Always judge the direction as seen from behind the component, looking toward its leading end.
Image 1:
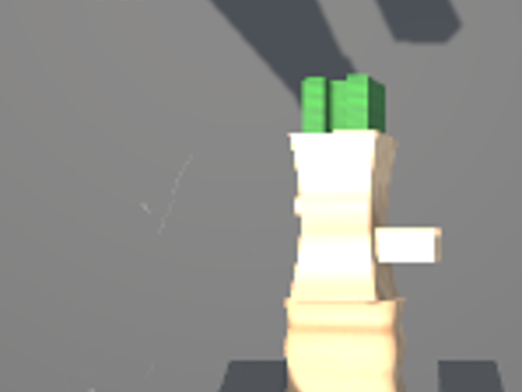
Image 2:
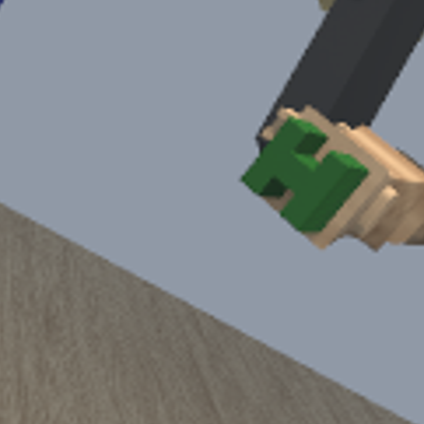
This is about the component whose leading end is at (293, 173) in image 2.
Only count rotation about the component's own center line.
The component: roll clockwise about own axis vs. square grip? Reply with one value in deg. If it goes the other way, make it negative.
-15

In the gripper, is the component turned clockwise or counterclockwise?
counterclockwise
